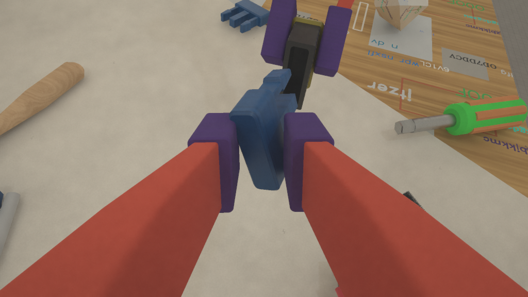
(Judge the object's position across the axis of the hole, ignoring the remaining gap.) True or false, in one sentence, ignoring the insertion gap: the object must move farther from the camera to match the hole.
True, it must move farther from the camera.
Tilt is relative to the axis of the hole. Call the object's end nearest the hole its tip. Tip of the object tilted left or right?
Right
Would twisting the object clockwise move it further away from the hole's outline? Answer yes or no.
No
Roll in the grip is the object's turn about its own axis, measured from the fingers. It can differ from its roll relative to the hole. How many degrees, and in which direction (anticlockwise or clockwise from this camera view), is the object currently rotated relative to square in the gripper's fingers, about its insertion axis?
15.1°, anticlockwise
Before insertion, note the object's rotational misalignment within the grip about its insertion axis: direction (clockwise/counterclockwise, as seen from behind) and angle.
Counterclockwise, 15.1°
